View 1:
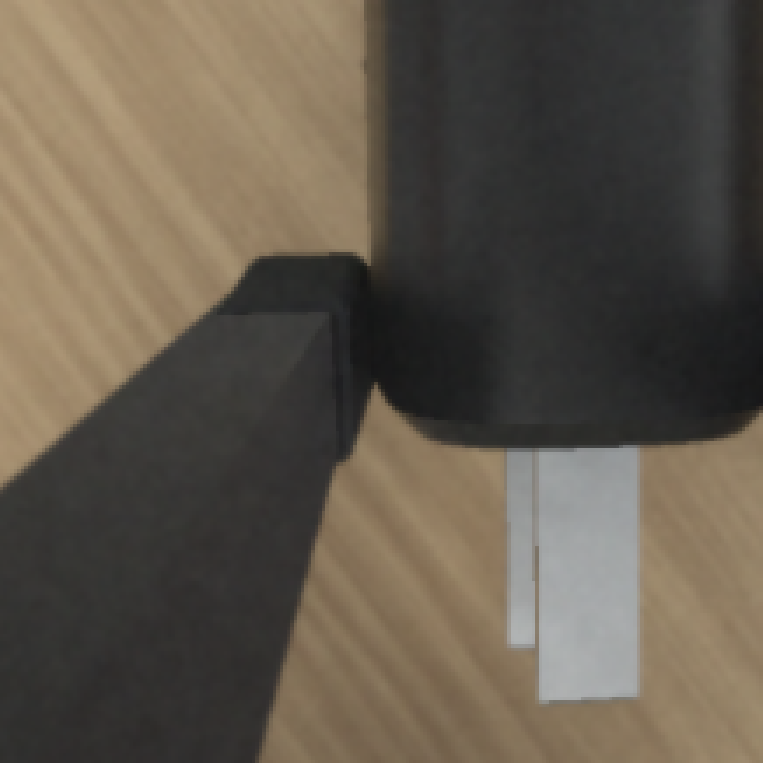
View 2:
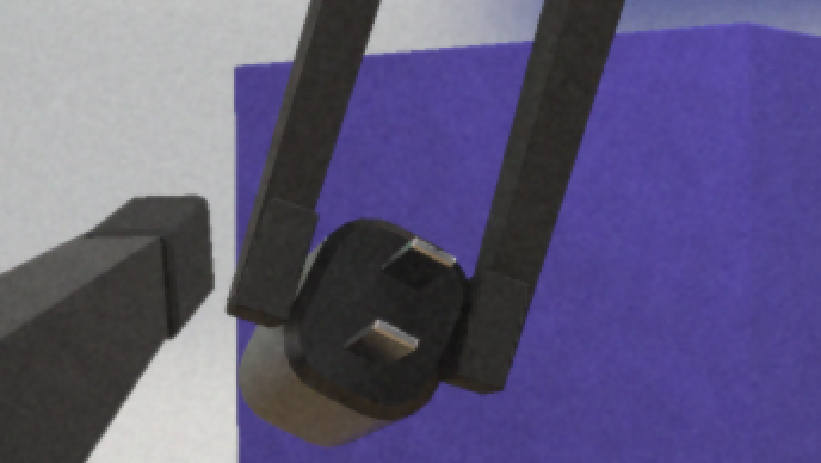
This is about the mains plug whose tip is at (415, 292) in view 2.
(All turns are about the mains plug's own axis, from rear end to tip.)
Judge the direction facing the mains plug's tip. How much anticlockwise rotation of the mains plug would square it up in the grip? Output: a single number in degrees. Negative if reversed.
10
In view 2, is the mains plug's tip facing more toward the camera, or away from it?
toward
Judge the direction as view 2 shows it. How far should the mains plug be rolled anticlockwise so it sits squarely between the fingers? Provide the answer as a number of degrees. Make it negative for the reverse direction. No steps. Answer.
10
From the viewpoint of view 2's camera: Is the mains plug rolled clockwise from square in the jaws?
yes
